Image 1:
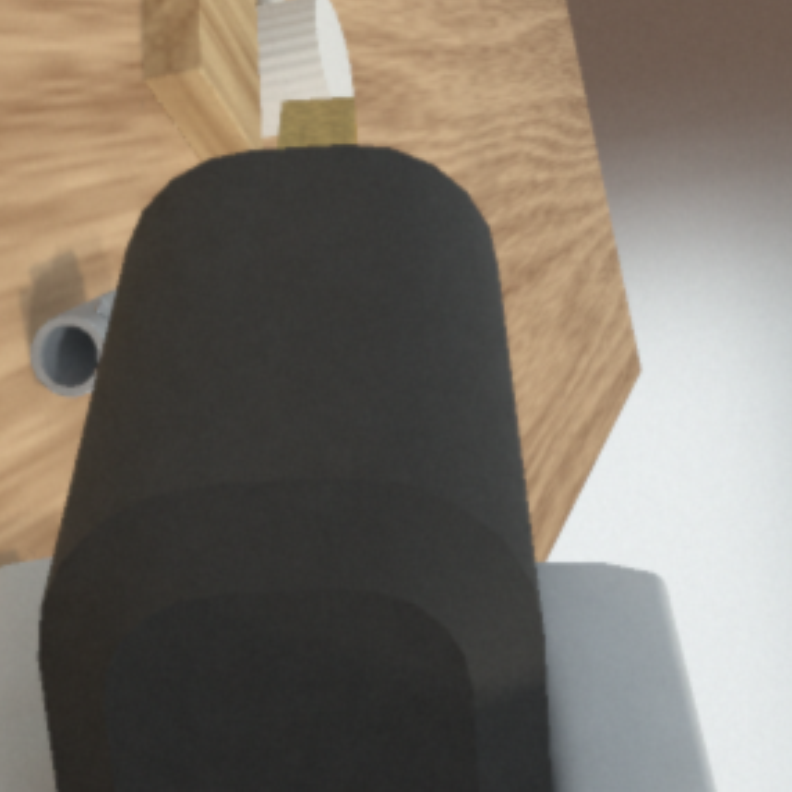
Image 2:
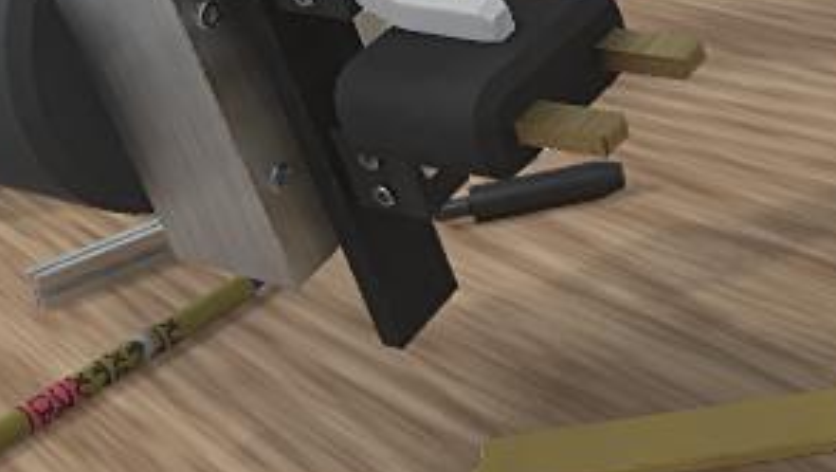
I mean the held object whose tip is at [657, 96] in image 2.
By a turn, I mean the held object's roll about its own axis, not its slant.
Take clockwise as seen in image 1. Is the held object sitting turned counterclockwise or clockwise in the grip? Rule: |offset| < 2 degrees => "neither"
counterclockwise
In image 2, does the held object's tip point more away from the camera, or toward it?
toward
